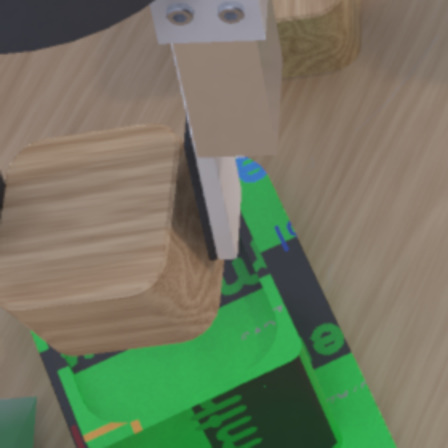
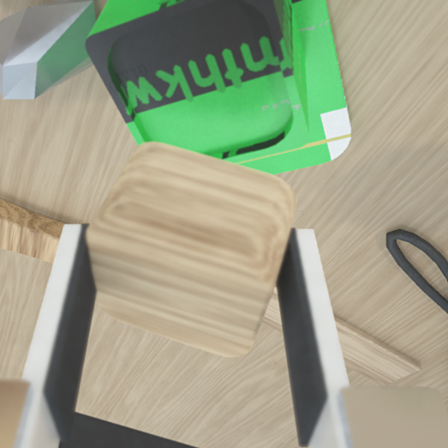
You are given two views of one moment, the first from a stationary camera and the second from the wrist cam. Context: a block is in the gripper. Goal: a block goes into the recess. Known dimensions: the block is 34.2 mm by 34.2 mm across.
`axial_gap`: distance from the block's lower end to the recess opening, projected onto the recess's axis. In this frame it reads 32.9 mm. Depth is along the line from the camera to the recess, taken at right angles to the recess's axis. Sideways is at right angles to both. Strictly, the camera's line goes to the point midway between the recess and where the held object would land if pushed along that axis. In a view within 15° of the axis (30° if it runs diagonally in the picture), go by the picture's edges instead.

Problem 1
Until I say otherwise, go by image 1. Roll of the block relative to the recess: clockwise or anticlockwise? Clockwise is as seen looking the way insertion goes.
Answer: clockwise
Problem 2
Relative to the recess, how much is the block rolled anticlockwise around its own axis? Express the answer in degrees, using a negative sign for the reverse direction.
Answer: -27
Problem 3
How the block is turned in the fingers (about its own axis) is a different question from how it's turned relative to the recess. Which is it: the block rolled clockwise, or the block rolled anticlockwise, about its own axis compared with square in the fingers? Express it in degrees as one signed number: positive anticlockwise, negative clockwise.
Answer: -3
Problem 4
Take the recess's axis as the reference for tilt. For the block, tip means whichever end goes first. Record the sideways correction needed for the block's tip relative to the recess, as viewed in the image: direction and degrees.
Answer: Left, 12°
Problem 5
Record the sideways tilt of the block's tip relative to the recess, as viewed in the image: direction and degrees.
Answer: Right, 12°
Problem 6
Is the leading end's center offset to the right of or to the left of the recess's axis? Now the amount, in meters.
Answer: right, 0.0008 m
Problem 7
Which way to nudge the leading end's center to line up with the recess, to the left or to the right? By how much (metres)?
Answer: left, 0.0008 m
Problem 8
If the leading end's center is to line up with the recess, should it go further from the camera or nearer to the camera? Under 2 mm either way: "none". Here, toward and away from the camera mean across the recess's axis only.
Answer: further
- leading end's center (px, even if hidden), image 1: (141, 265)
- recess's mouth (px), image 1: (161, 315)
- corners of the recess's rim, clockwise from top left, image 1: (35, 281), (222, 197), (291, 349), (97, 439)
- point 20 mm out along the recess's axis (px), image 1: (135, 263)
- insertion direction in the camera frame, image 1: [0.06, 0.59, 0.80]
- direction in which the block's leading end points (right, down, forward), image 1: [0.25, 0.49, 0.84]
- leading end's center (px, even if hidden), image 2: (207, 214)
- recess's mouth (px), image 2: (202, 94)
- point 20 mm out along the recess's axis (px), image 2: (192, 143)
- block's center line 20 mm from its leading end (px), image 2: (176, 289)
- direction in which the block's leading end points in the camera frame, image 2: [0.32, -0.75, 0.57]
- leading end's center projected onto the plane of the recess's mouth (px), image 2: (220, 126)
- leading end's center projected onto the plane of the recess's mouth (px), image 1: (185, 351)
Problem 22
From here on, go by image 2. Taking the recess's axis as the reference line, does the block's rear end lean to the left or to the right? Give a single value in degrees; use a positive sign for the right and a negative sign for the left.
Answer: -11
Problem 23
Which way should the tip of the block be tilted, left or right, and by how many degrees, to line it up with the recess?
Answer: Left, 11 degrees
